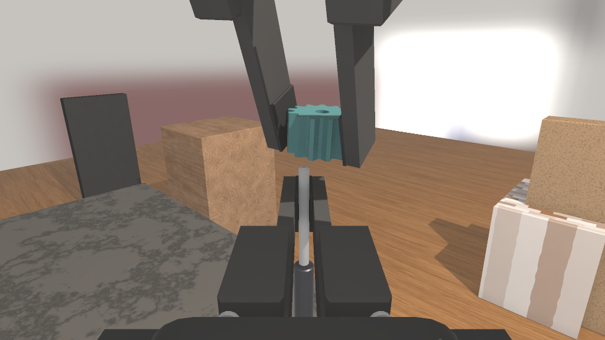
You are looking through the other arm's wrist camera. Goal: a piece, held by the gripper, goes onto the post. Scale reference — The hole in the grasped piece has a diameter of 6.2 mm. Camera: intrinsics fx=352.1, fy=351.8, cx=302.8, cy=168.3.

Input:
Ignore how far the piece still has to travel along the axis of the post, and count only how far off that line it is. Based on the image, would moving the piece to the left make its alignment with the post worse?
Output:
No
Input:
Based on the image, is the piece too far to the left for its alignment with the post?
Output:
No
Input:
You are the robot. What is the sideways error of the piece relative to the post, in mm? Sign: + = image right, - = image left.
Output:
+7.0 mm
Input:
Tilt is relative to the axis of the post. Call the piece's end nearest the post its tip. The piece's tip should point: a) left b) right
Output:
b
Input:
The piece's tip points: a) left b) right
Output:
a
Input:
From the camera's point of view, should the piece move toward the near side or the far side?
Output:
Toward the far side.
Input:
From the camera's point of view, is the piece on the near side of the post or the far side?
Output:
The near side.
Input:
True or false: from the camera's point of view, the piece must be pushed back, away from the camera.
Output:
True
